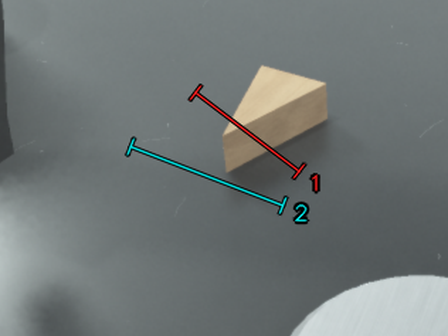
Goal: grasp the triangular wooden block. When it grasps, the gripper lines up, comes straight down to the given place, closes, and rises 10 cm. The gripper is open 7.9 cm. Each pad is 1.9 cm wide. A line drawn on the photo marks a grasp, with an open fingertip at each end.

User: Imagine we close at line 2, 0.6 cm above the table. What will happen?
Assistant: The fingers miss it, and close on air.
